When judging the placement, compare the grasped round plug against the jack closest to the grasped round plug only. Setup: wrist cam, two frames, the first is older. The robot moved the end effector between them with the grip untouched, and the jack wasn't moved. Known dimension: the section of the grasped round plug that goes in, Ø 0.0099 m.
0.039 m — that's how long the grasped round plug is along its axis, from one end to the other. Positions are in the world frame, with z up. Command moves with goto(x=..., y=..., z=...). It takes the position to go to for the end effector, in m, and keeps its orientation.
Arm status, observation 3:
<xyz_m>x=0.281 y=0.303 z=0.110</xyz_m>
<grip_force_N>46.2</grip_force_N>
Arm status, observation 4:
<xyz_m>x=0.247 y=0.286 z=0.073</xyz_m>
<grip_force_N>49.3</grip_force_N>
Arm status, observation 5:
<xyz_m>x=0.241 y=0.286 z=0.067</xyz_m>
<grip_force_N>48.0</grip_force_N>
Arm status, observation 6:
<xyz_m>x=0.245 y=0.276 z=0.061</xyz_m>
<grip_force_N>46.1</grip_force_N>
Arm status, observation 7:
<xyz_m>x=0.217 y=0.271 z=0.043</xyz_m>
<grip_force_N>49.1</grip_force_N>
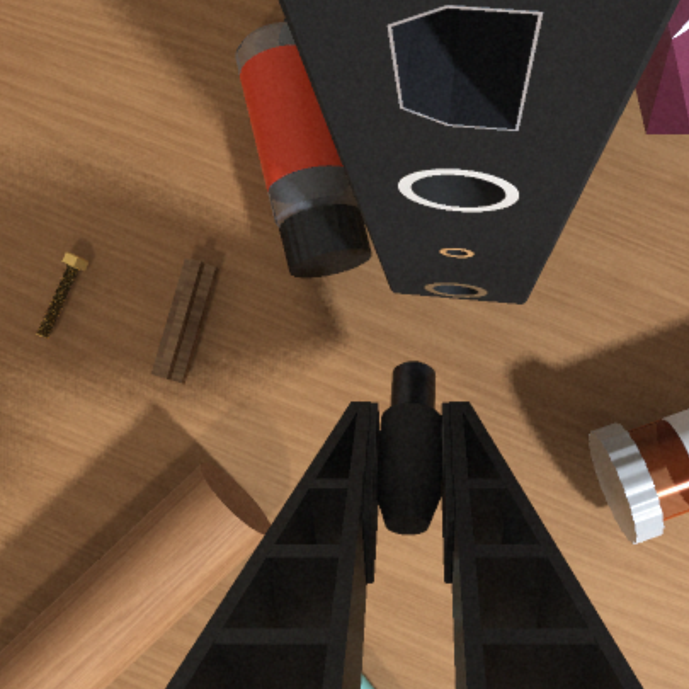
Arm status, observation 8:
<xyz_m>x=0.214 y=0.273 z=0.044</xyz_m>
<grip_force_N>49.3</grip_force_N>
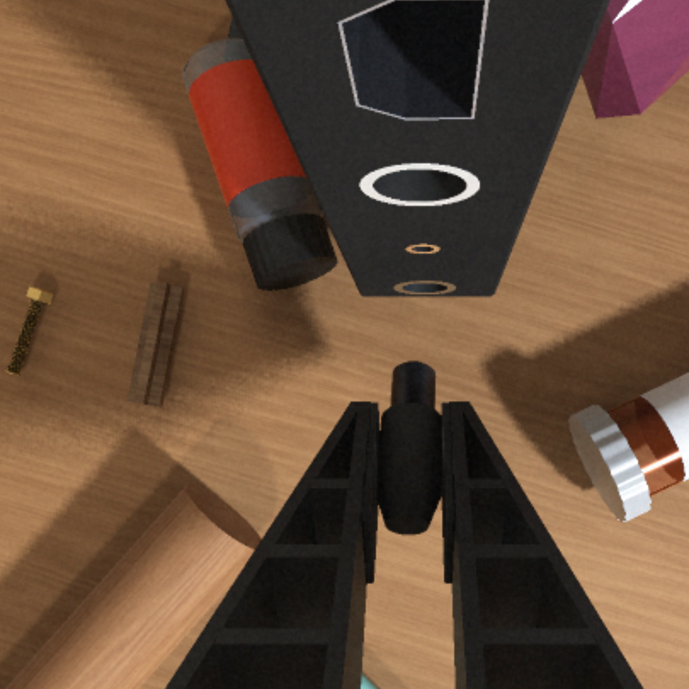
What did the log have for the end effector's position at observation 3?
x=0.281 y=0.303 z=0.110
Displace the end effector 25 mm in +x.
goto(x=0.239, y=0.273, z=0.044)
